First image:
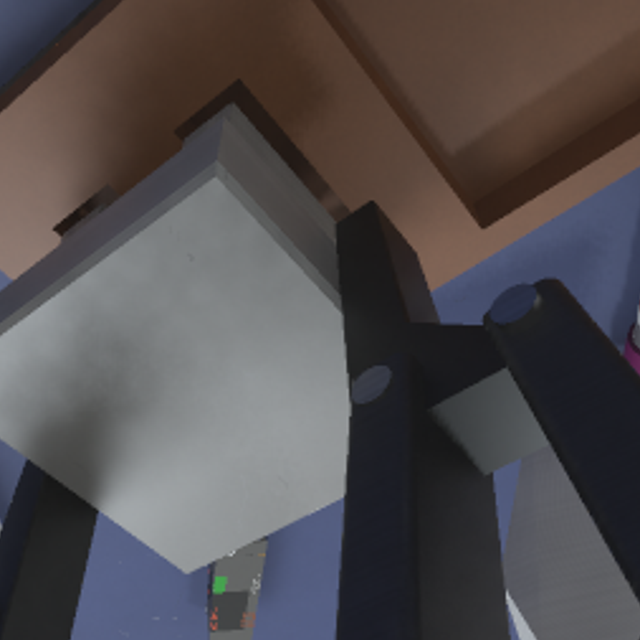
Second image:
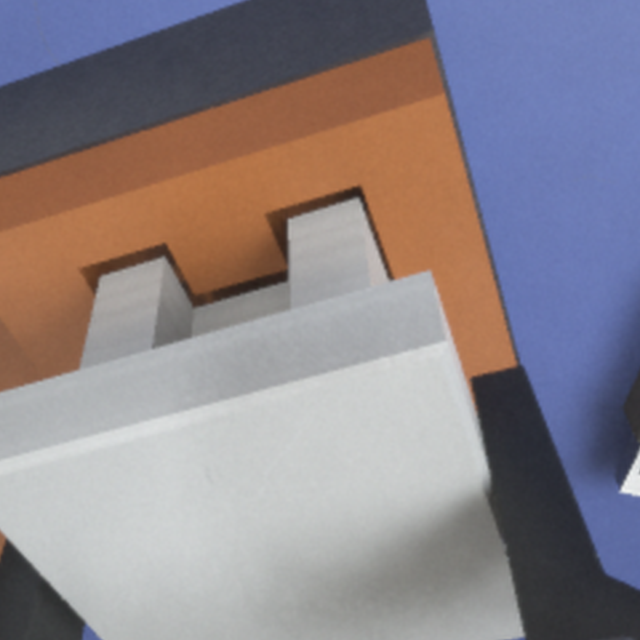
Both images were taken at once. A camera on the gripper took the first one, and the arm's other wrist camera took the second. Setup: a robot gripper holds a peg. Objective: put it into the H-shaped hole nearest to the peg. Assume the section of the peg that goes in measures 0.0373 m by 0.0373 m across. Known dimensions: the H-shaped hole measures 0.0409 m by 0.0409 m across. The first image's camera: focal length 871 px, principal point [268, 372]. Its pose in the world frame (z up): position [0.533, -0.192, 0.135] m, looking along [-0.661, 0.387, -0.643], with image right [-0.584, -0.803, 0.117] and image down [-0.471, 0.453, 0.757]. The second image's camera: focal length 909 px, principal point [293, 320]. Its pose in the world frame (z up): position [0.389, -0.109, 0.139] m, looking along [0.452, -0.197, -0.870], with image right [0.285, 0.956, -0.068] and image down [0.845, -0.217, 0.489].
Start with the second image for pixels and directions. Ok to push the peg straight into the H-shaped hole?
Yes. It's lined up and straight, so slide it straight in.
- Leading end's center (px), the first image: [220, 251]
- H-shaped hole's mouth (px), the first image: [224, 246]
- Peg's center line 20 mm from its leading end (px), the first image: [210, 324]
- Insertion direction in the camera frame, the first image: [0.02, -0.64, 0.76]
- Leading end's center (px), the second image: [273, 336]
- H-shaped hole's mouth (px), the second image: [267, 335]
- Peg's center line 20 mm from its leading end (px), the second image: [274, 438]
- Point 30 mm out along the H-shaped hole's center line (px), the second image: [262, 499]
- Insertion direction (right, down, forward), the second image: [0.00, -0.65, 0.76]
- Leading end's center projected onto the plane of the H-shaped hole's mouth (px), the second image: [273, 333]
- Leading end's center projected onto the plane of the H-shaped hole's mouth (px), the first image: [220, 249]
